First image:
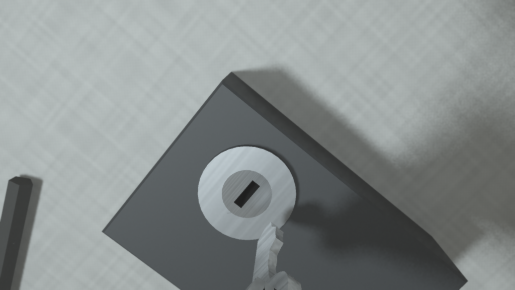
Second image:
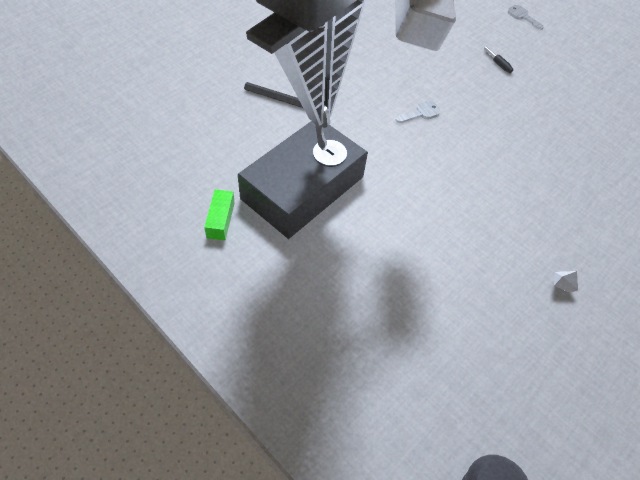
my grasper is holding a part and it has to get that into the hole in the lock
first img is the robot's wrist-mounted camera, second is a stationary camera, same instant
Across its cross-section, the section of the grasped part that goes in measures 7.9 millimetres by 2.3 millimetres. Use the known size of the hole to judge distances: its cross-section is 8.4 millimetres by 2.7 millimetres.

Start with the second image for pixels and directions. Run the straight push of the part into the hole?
No. Swing the part's back end 9.5° to the right and 3.0° toward the viewer, pivoting on its tip. Move the part 5 mm to the right and 7 mm away from the viewer. Then slide it straight in.
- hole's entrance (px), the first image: [246, 194]
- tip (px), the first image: [271, 227]
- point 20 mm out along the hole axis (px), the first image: [242, 221]
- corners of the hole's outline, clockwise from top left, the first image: [252, 180], [260, 186], [241, 208], [233, 202]
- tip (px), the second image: [323, 149]
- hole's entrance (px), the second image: [330, 152]
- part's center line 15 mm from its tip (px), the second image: [321, 135]
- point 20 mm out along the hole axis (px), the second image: [331, 134]
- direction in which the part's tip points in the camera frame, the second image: [0.10, 0.60, 0.79]
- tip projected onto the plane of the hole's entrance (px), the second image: [322, 157]
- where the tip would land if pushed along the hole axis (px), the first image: [271, 213]

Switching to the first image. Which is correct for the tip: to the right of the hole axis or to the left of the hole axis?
right

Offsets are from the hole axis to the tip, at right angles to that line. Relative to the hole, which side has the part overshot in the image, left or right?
Right

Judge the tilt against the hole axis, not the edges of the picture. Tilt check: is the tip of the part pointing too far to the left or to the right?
right

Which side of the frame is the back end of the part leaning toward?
Left
